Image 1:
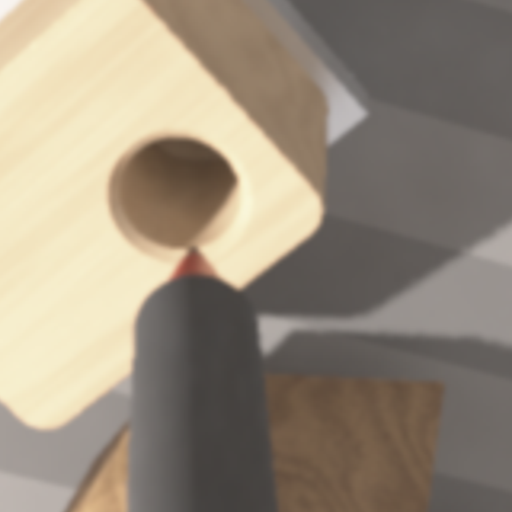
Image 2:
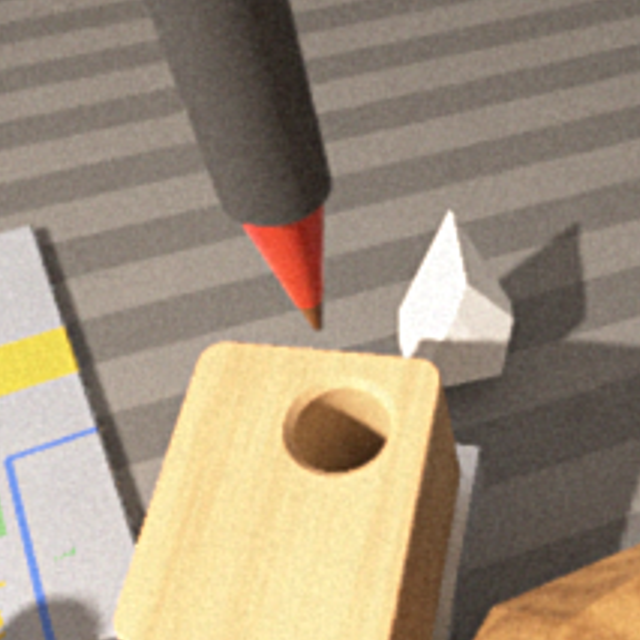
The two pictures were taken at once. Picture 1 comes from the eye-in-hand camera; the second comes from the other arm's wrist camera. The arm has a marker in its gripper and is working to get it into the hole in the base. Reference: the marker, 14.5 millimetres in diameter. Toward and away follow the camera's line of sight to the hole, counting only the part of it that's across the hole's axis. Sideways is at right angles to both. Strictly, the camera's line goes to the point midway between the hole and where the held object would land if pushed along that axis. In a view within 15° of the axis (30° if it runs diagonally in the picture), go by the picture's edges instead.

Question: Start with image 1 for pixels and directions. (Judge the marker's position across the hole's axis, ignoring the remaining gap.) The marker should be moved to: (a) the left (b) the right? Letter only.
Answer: a
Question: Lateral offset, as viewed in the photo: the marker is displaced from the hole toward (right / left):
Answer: Right
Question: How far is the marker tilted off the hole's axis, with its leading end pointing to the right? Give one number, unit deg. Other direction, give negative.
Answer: -4
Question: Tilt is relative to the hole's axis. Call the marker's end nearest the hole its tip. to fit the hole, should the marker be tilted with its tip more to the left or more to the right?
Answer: right
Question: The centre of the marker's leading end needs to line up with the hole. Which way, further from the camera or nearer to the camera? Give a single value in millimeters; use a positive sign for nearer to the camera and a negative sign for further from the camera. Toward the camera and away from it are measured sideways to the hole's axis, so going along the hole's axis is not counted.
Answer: -3
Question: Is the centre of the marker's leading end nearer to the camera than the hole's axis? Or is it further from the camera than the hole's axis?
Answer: Nearer
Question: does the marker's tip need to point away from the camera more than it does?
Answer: no
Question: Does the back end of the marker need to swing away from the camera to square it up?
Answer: Yes
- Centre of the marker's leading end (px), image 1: x=193, y=251
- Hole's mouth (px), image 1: x=179, y=198
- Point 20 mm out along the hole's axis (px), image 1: x=166, y=264
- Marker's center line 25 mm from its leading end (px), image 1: x=196, y=331
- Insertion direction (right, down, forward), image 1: [0.07, -0.57, 0.82]
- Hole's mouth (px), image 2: x=340, y=425
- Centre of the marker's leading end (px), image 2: x=318, y=327
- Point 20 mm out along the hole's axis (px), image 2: x=311, y=358
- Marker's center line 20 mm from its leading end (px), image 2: x=286, y=223
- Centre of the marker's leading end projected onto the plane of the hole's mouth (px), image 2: x=347, y=402
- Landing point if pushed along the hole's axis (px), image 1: x=206, y=180
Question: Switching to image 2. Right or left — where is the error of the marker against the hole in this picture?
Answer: Right
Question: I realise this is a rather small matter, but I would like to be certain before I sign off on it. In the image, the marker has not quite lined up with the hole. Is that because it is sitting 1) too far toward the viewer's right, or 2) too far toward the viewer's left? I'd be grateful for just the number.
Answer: 1
